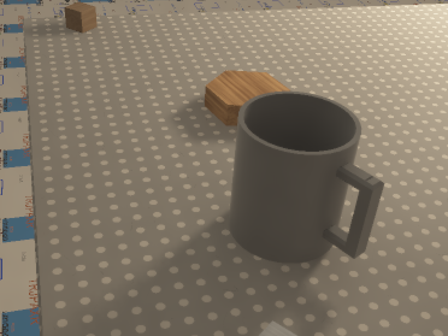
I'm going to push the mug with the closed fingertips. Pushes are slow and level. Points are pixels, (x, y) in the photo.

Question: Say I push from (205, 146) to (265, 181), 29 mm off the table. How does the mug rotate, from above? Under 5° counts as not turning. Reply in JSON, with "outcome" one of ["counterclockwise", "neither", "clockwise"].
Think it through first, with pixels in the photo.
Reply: In the photo, it goes mostly right.
The center of mass is at (295, 188). Projected to the push's height, it's at (293, 198).
The push's line passes through the center of mass.
Pushing right, through the center of mass, slides it with almost no turn.
Answer: {"outcome": "neither"}
